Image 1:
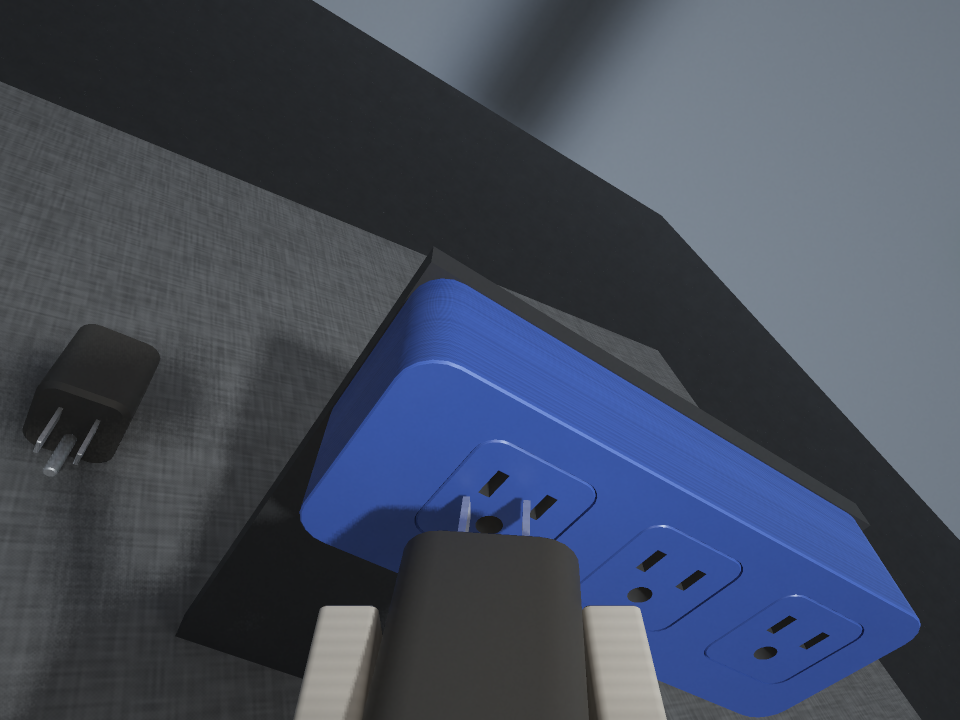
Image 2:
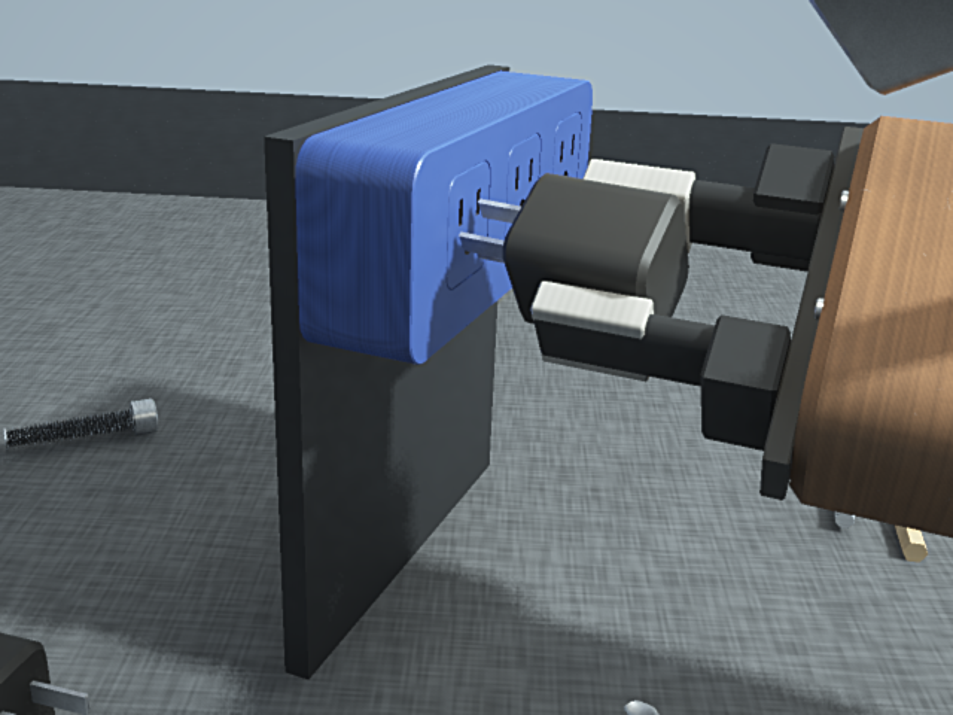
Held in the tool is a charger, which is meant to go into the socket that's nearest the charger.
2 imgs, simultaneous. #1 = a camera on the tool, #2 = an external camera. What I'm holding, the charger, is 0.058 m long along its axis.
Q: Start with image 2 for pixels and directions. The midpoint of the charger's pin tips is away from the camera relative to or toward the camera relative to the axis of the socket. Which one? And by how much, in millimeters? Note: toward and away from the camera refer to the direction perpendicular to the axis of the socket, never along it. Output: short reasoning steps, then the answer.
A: Image 2: tip at [475, 236], socket at [469, 224]
Image 1: tip at [496, 525], socket at [504, 510]
Let g be the gap along the axis, d the offset away from image 2's camera, and s the offset downward in image 2
s ≈ 3.0 mm
In image 2 it looks 2.2 mm out along the axis: 0.93 g + 0.36 d = 2.2
In image 1 it looks -1.9 mm across the axis (right is positive): 0.58 d - 0.82 s = -1.9
Solving: g = 2.0 mm, d = 1.0 mm
=> away, 1.0 mm
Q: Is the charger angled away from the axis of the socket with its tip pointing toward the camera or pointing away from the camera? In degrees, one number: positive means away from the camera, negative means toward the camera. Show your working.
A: Tip at [475, 236]
50 mm back along its center line: [640, 270]
If it were straight, that would be at [645, 264]
The difference has a component of 3.6 px toward the camera
At about 0.77 px/mm, that's 3.6 / 0.77 = 4.7 mm
Its rear end leans asin(4.7 / 50) = 5° that way, so its tip points away from the camera
=> +5
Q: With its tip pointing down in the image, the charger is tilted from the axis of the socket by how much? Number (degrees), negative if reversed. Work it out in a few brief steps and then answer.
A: Tip at [475, 236]
50 mm back along its center line: [640, 270]
If it were straight, that would be at [645, 264]
The difference has a component of 6.6 px down in the image
At about 3.75 px/mm, that's 6.6 / 3.75 = 1.8 mm
Its rear end leans asin(1.8 / 50) = 2° that way, so its tip points up in the image
=> -2
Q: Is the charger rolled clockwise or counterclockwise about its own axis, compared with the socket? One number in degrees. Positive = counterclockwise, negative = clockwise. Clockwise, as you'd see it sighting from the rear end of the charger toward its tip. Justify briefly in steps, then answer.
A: Across its tip, its midline runs from [464, 254] to [485, 218]
Matched to the socket, that would run from [463, 242] to [486, 230]
So it's rolled about 34° counterclockwise
=> +34
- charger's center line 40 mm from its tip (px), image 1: [480, 706]
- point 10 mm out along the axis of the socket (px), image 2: [501, 229]
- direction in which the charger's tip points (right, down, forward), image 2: [-0.89, -0.22, 0.41]
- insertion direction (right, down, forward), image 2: [-0.93, -0.19, 0.32]
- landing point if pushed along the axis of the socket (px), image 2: [468, 235]
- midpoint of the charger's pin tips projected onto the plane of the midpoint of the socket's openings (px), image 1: [496, 518]
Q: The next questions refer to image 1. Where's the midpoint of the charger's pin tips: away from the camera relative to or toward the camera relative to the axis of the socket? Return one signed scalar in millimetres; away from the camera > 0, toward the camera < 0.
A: +2.6
